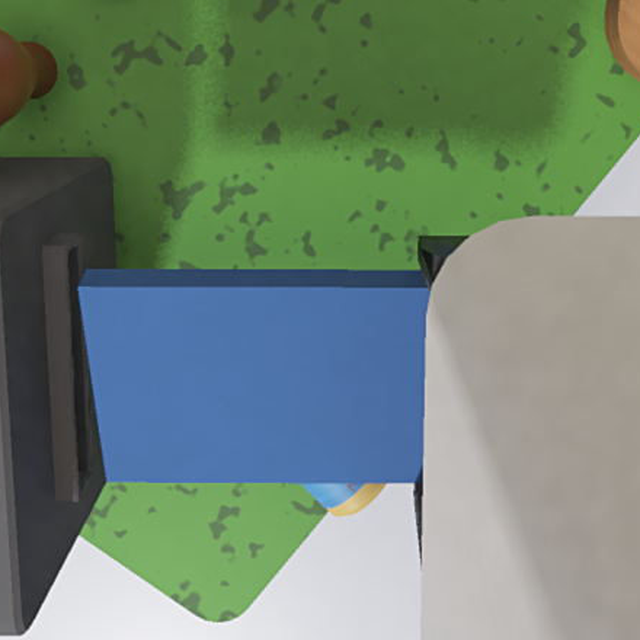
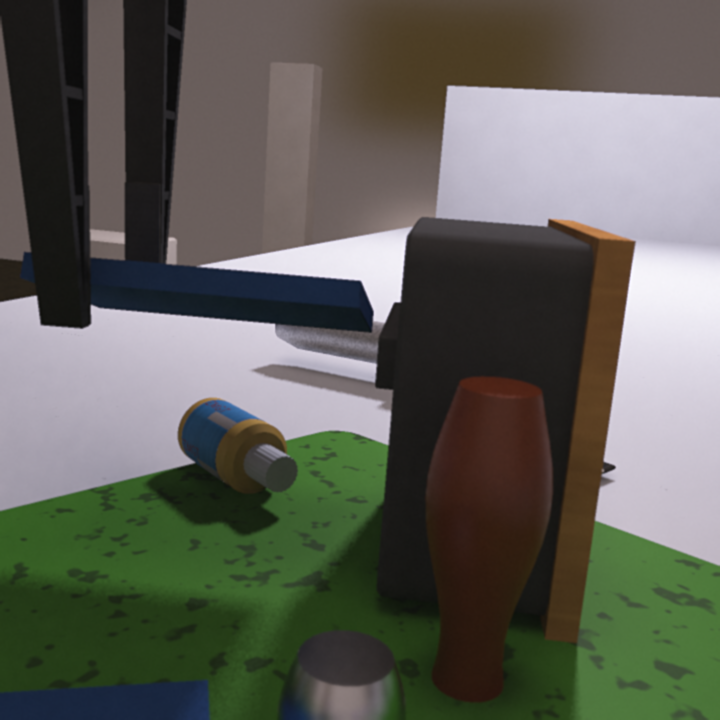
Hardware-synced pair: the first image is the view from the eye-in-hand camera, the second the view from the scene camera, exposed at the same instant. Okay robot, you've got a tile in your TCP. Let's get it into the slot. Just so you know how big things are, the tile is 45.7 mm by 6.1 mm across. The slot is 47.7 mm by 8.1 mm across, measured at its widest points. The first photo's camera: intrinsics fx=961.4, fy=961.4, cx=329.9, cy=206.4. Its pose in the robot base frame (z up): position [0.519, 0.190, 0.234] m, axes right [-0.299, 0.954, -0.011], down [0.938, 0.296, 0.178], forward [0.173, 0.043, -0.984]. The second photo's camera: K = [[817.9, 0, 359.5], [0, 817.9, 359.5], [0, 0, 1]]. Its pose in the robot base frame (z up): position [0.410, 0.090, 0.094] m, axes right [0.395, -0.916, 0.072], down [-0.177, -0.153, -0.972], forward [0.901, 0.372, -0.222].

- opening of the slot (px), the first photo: [80, 367]
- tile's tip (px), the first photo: [96, 380]
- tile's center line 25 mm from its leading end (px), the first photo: [228, 380]
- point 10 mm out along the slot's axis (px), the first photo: [131, 367]
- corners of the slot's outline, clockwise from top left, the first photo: [68, 253], [80, 244], [91, 471], [80, 489]
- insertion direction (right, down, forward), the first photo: [-1.00, 0.00, 0.01]
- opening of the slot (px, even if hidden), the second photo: [385, 340]
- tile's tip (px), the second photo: [367, 309]
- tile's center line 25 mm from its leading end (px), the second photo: [267, 300]
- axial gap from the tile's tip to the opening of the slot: 4.9 mm
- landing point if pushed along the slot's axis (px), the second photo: [387, 311]
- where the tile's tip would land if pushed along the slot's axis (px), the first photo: [70, 380]
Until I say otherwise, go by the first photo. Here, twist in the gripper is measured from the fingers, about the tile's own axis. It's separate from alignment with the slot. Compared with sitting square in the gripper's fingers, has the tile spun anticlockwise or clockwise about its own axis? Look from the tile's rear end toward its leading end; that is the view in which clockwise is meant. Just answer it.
anticlockwise
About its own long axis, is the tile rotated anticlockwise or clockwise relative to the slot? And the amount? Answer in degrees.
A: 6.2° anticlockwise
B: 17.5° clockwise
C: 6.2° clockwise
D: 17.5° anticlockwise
D
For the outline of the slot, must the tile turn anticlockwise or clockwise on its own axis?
clockwise
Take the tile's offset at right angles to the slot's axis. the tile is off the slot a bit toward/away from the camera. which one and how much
toward, 6.8 mm
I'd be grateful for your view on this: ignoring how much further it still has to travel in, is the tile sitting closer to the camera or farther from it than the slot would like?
closer
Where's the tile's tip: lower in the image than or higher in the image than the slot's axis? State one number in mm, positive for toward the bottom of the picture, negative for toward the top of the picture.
2.4
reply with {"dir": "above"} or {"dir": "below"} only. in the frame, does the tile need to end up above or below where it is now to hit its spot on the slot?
{"dir": "above"}
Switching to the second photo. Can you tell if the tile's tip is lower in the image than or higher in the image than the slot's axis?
higher
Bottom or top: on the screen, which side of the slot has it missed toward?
top
